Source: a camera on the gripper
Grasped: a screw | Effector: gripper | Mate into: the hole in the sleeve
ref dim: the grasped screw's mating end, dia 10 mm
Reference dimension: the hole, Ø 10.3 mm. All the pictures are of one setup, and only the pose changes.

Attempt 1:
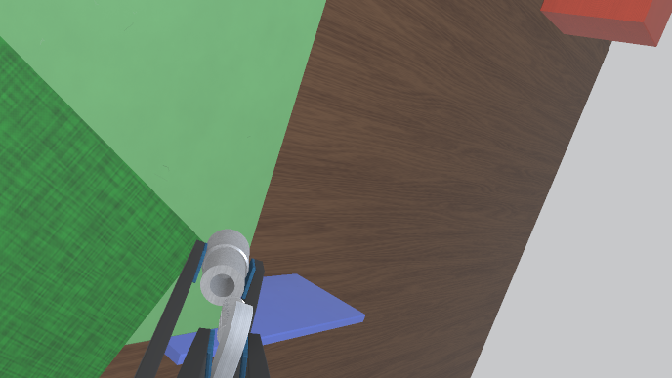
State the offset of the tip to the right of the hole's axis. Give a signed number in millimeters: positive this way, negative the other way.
+5.9
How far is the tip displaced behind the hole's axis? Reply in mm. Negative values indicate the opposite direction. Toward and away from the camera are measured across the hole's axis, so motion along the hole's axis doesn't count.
+7.2
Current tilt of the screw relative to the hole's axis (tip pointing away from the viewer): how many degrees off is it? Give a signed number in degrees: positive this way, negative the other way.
+3
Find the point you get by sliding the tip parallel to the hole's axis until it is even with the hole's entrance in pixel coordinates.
[234, 303]
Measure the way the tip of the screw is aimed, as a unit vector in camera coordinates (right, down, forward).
[0.05, -0.19, 0.98]
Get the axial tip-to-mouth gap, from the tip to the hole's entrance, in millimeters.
3.5

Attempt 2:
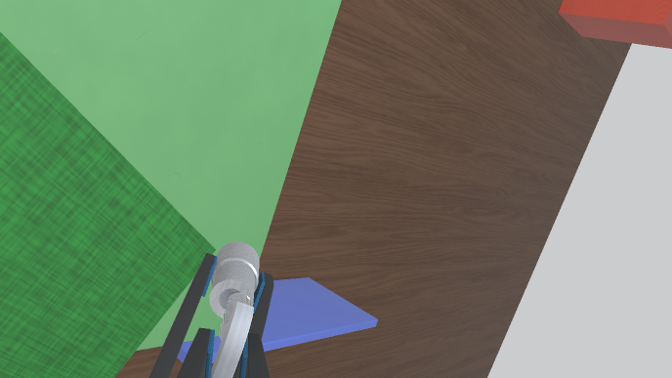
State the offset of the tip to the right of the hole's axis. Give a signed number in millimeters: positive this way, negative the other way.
+3.4
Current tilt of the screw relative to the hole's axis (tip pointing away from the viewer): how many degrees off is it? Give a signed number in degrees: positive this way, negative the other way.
0
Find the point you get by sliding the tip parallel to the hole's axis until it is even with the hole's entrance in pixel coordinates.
[239, 301]
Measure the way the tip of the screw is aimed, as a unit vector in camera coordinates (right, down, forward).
[0.10, -0.24, 0.97]
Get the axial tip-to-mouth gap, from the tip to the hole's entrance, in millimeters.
1.8

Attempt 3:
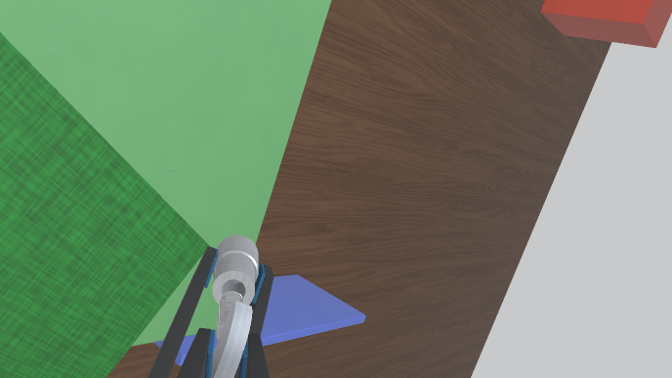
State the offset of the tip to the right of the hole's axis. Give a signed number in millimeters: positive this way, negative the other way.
-0.1
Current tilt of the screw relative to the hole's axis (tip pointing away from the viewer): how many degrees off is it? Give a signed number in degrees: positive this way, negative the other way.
0
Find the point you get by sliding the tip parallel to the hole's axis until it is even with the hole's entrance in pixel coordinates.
[233, 290]
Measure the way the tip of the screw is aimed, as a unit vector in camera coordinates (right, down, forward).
[0.04, -0.25, 0.97]
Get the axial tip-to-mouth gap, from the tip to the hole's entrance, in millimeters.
10.5

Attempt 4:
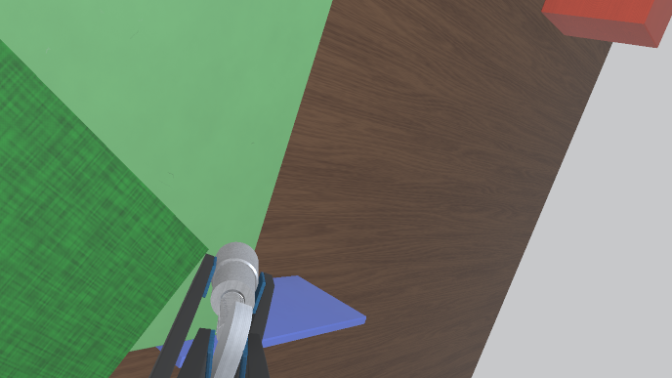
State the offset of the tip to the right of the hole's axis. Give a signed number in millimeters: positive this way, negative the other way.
0.0
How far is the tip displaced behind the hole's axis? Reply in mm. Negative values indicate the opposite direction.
0.0
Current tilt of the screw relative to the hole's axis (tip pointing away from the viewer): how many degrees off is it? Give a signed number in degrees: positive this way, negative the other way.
0
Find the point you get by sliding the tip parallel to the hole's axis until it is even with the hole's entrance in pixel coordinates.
[232, 300]
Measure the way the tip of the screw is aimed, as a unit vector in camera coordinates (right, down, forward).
[0.04, -0.25, 0.97]
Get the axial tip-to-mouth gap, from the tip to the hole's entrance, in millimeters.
1.1

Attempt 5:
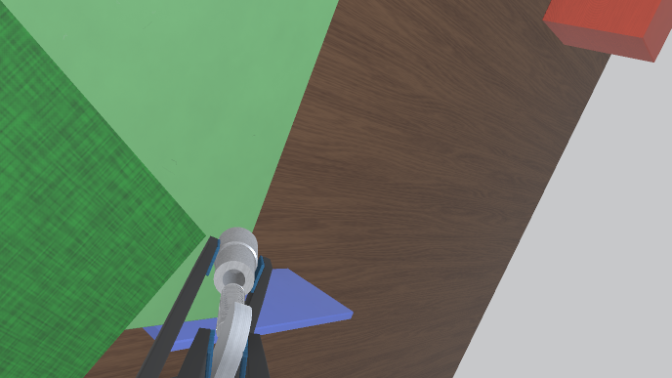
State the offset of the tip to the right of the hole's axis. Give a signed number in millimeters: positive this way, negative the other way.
+0.3
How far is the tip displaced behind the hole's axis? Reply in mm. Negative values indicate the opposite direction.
-4.4
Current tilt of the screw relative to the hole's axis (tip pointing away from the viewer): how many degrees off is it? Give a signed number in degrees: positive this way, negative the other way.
-5
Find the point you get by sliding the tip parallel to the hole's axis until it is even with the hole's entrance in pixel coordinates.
[235, 270]
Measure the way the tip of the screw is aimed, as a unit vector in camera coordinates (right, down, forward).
[0.05, -0.35, 0.94]
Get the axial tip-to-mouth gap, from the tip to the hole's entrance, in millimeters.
22.8

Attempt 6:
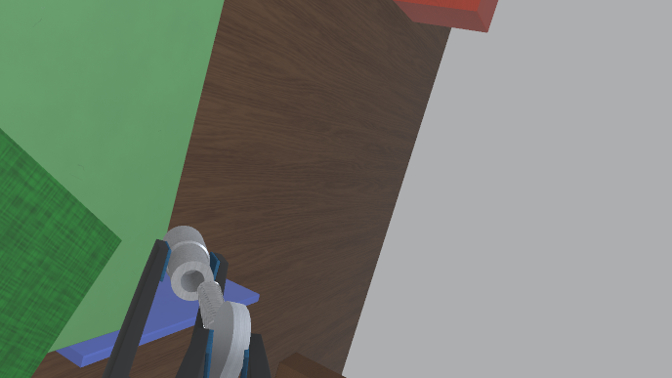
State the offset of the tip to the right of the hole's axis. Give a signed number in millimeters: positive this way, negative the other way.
+5.3
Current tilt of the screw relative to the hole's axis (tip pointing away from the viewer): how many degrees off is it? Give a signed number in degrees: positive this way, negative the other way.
-7
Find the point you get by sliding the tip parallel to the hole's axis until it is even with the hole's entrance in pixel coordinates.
[204, 277]
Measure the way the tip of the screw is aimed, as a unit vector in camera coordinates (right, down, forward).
[-0.17, -0.38, 0.91]
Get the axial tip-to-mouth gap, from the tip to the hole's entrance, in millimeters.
12.5

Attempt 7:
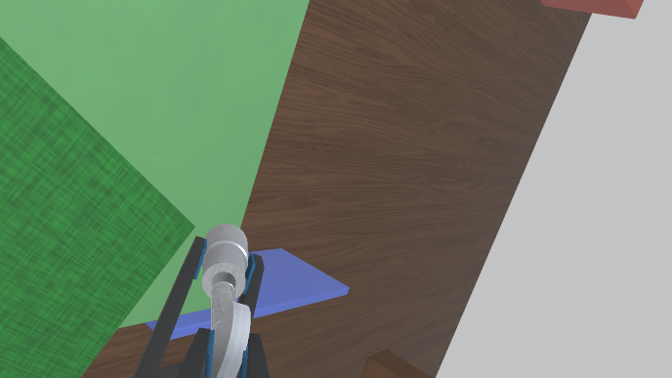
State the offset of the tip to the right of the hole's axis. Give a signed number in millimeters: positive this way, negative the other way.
0.0
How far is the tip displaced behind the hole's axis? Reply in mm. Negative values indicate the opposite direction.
+0.1
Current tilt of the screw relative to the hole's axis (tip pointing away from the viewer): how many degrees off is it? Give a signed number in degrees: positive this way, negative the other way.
-4
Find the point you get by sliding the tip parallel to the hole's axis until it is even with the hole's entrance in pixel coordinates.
[223, 282]
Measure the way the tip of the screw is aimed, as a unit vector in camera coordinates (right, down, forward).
[-0.04, -0.36, 0.93]
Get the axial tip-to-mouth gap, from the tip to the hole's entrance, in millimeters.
7.6

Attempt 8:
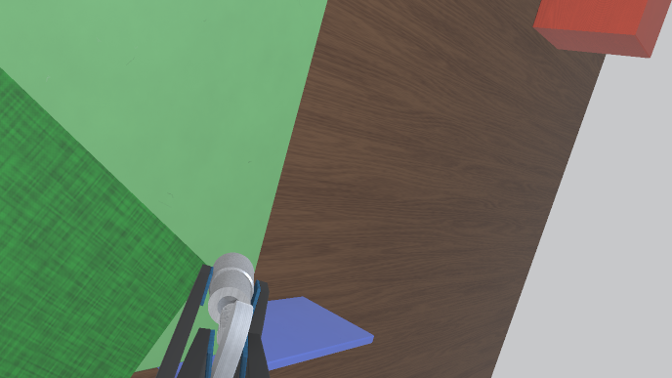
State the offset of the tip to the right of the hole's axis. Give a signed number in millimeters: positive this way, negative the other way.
+1.9
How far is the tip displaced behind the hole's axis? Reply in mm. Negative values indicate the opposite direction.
-1.3
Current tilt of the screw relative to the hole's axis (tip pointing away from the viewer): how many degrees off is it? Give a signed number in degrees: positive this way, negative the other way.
+5
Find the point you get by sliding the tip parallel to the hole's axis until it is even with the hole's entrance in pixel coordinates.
[233, 304]
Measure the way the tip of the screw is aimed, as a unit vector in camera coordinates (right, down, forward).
[0.04, -0.11, 0.99]
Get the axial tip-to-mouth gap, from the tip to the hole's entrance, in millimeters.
9.6
